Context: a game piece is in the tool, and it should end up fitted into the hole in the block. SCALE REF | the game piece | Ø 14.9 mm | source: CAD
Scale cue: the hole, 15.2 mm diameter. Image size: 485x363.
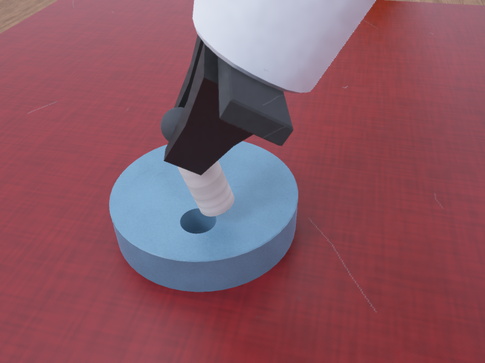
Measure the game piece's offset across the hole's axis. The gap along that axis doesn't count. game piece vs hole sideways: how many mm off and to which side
8.4 mm, right
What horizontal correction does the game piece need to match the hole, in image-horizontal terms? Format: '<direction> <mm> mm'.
left 8.4 mm
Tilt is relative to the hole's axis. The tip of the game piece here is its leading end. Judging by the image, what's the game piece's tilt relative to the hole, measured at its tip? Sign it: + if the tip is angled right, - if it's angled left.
17°
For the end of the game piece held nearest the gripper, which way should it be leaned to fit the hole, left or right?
right
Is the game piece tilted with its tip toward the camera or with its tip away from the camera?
It's tilted 2° with its tip toward the camera.
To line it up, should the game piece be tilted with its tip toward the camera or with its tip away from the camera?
Tilt it 2° with its tip away from the camera.
